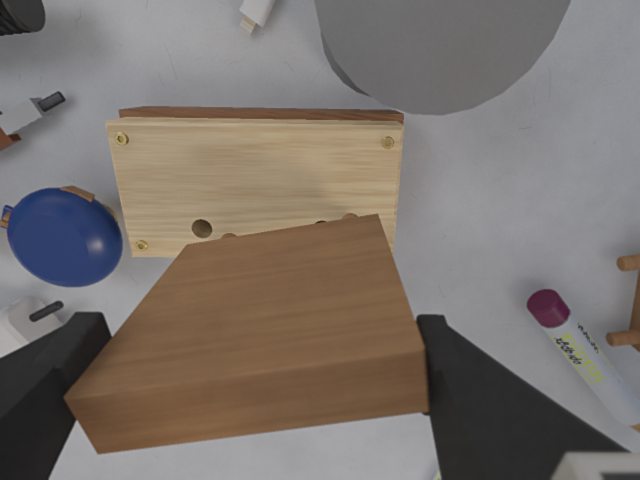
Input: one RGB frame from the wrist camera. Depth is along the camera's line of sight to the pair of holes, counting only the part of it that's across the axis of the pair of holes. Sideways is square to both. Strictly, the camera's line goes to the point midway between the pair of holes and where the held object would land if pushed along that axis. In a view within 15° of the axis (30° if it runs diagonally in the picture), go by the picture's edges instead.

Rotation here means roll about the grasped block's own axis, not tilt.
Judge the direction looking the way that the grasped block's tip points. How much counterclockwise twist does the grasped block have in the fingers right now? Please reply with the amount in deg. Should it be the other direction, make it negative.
11
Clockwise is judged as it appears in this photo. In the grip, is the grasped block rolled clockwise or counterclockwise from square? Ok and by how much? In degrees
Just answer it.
11 degrees counterclockwise
